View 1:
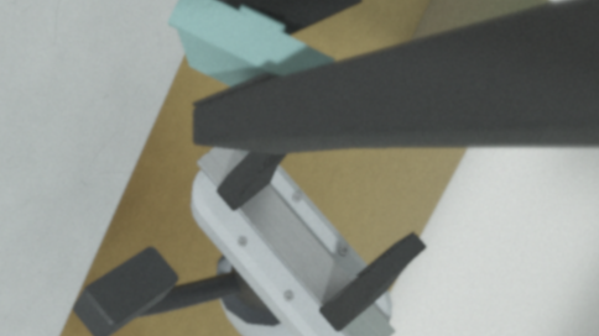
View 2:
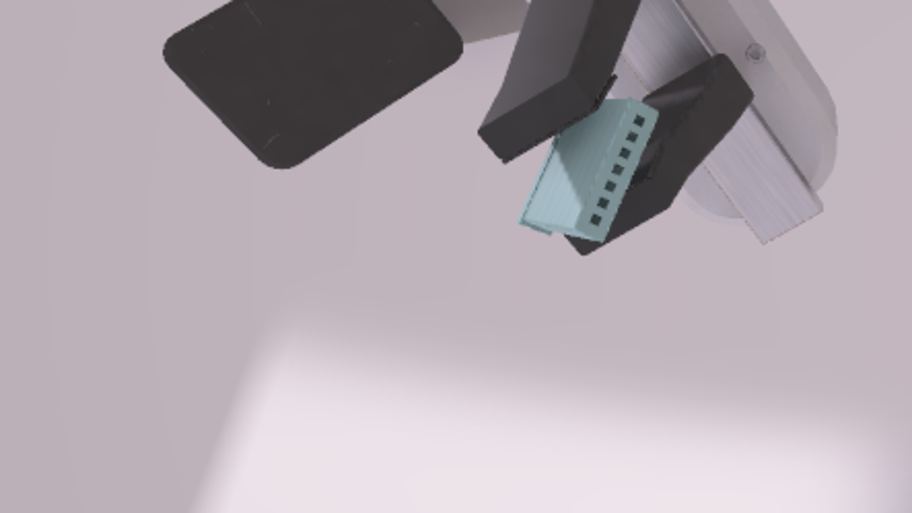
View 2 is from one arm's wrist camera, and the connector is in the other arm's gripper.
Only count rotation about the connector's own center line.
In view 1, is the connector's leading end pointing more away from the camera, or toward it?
away
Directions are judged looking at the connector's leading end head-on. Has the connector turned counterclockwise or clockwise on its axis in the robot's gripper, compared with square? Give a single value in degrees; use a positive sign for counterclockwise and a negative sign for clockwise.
28.0
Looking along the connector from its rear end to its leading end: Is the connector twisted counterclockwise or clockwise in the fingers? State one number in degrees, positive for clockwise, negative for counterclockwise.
28.0
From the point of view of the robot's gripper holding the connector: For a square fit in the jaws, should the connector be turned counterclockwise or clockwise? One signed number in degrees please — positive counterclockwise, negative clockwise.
28.0
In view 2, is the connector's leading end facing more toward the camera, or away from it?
toward
